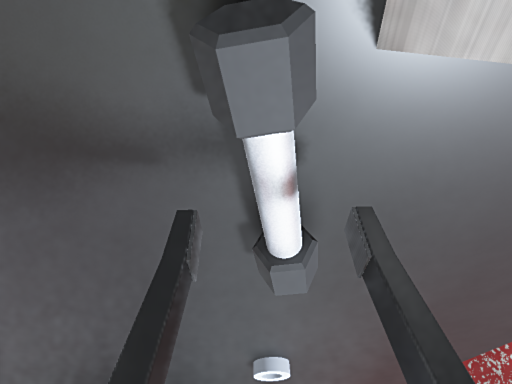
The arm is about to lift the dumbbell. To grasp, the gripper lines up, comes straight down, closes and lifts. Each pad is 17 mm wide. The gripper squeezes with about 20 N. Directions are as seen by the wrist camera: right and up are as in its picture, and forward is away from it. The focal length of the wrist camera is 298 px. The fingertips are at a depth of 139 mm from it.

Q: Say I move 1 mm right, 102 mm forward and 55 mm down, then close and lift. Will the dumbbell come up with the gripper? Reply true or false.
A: false
